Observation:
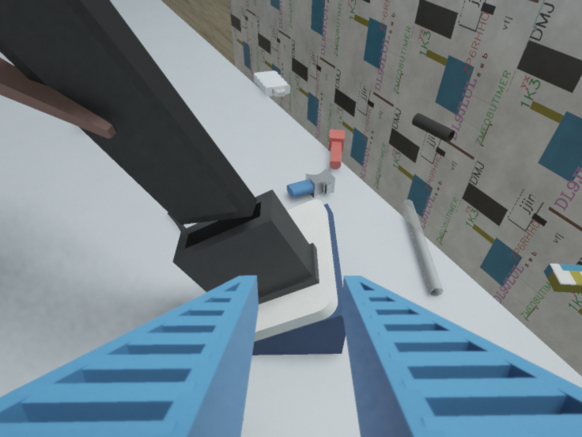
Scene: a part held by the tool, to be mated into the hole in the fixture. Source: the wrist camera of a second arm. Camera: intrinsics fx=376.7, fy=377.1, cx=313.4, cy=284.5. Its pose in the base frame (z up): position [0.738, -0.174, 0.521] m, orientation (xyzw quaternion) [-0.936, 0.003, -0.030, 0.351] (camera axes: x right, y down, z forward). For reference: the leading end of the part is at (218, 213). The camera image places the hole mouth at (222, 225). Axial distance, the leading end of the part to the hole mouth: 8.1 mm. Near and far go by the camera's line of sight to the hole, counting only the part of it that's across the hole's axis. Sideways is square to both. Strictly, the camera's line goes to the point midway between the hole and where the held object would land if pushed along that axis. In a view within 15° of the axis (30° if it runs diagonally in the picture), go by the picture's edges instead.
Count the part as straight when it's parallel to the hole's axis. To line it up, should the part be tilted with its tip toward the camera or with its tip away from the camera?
Tilt it 6° with its tip toward the camera.

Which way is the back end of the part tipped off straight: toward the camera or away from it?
The back end is tipped toward the camera.

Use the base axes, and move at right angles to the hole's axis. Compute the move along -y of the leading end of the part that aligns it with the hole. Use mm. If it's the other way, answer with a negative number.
0

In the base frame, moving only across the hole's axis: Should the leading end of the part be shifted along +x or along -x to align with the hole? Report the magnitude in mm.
3 mm -x

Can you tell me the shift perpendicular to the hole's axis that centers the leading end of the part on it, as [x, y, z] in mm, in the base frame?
[-2.8, -0.1, -1.5]

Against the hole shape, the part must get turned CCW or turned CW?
CCW

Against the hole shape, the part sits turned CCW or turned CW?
CW

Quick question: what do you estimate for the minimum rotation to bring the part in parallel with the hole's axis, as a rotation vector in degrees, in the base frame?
[-5, -2, -3]

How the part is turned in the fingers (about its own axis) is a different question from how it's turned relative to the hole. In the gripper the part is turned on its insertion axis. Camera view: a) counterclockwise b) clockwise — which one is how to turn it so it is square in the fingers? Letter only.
b

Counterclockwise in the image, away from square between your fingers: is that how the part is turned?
Yes

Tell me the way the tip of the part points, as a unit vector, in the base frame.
[0.44, 0.12, -0.89]
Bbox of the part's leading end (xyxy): [181, 200, 257, 225]
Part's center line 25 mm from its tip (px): (188, 180)
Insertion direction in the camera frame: [0.43, 0.58, 0.70]
